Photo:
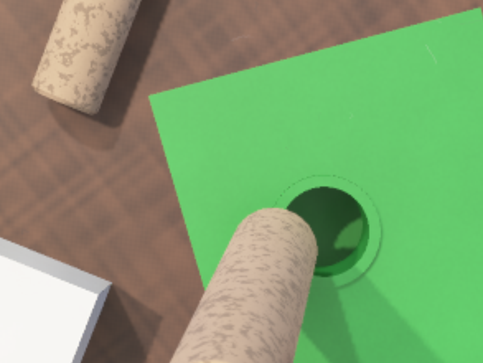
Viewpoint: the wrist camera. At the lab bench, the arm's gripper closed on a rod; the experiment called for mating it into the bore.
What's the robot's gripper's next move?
Tilt the rod's rear end 5 degrees right and 9 degrees up in the image, pivoting on its leading end. Shift the rod 9 mm right and 3 mm up in the image. Then push it straight in.
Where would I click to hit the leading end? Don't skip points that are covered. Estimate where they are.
(274, 248)
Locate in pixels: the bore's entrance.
(324, 232)
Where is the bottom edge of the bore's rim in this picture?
(325, 276)
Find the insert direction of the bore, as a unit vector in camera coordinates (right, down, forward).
[-0.08, -0.17, 0.98]
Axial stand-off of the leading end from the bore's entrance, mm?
Can't tell exactly when looking along the axis: probably 0 to 15 mm. A side view would help.
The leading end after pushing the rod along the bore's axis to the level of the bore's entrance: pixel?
(274, 246)
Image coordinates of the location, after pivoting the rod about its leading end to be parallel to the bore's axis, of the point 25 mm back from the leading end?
(274, 261)
